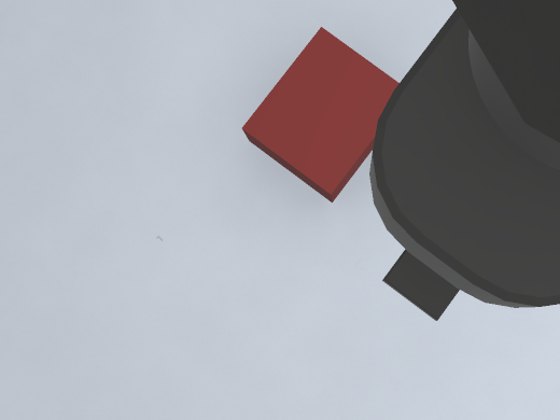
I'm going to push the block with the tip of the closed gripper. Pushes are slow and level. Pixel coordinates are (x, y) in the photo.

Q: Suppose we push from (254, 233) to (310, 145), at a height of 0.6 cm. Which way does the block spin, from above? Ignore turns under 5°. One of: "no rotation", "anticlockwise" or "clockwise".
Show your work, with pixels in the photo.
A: In the photo, it goes mostly up.
The center of mass is at (326, 116). Projected to the push's height, it's at (327, 120).
The push's line passes through the center of mass.
Pushing up, through the center of mass, slides it with almost no turn.
Answer: no rotation
